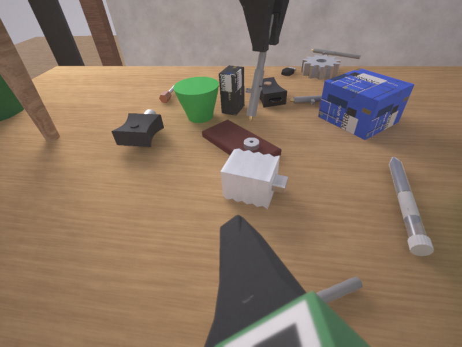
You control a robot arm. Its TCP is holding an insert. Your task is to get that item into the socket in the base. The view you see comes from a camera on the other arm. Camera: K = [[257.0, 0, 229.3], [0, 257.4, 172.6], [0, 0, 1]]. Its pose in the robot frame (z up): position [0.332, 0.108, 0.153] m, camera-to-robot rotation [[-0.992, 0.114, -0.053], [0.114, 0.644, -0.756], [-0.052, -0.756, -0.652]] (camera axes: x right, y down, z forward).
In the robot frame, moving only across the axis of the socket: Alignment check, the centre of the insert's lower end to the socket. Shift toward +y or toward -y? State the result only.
+y
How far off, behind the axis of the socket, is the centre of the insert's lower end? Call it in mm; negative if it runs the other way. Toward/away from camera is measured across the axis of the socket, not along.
+7.5
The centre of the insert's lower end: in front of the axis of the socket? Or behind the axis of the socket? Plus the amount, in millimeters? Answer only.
behind, 7.5 mm
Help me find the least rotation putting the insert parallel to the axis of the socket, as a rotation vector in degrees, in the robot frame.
[-17, 14, 0]
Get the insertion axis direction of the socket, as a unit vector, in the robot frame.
[0.00, 0.00, -1.00]
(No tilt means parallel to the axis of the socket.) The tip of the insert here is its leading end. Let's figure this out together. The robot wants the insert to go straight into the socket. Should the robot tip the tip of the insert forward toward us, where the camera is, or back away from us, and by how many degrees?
Back away from us, 19 degrees.
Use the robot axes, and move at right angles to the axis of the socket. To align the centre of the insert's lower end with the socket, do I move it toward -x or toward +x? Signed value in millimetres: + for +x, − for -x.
+0.2
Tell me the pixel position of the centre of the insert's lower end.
x=250, y=121
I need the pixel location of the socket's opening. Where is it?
x=251, y=141
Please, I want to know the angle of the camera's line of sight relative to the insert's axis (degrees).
80 deg
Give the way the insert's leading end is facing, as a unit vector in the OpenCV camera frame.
[-0.15, 0.92, 0.37]
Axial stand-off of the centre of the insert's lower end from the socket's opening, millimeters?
18.0 mm
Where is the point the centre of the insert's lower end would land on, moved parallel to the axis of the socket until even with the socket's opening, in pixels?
x=250, y=137
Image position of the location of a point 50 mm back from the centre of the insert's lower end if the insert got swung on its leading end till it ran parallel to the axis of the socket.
x=250, y=66
